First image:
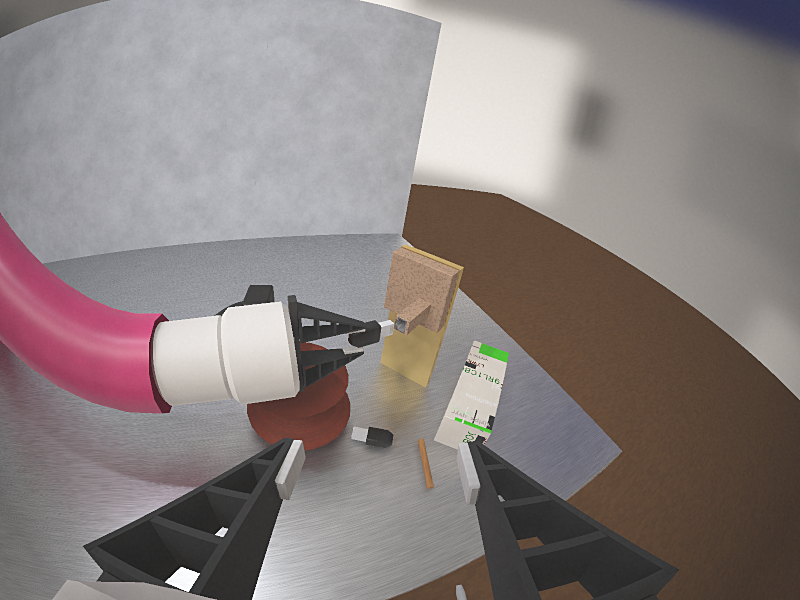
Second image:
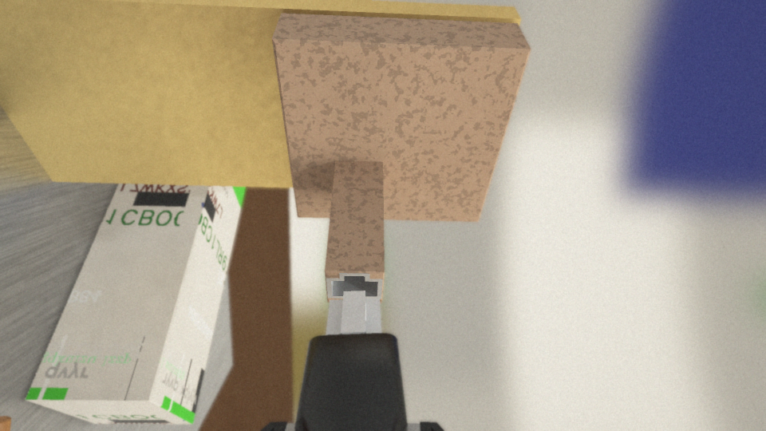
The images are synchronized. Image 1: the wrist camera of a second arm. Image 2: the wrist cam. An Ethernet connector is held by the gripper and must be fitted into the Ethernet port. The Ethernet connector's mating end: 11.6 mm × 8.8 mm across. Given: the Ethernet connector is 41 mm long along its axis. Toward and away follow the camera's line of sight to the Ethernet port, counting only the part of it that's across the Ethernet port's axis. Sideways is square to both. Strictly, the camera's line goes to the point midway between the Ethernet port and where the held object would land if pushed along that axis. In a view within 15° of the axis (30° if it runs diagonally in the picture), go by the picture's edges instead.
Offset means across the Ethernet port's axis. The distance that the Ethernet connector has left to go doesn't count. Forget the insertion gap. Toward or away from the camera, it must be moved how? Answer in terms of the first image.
Toward the camera
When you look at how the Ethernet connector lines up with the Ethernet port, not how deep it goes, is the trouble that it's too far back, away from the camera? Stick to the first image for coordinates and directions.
Yes
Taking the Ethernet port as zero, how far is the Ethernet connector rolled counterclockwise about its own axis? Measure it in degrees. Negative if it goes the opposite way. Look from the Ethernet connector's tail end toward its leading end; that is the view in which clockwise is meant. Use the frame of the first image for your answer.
+3
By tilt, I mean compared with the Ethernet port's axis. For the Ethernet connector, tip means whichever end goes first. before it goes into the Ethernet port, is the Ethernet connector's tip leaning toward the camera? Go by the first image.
yes
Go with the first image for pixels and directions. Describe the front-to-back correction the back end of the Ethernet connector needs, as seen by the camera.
Leaning toward the camera
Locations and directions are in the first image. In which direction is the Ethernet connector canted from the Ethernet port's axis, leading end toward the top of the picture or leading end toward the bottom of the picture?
Down
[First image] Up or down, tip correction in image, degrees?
Up 20°
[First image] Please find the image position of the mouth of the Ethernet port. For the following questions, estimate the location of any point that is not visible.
[401, 325]
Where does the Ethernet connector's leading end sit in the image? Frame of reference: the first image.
[391, 327]
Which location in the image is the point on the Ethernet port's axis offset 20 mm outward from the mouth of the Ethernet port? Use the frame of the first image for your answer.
[389, 335]
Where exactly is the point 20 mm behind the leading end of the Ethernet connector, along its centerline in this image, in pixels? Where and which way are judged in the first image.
[372, 332]
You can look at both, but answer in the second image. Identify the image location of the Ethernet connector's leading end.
[355, 310]
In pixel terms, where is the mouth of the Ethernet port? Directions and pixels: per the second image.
[354, 288]
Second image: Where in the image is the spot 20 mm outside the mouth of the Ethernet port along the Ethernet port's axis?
[351, 363]
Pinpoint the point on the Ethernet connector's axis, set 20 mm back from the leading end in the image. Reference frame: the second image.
[353, 372]
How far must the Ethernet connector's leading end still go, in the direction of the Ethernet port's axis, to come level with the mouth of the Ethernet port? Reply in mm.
9.1 mm
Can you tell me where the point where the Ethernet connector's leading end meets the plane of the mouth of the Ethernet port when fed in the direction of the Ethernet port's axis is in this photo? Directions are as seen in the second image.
[356, 278]
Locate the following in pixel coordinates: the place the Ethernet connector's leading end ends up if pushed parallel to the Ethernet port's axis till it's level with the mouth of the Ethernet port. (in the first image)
[397, 322]
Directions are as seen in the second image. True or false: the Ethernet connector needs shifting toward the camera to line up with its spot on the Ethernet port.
False
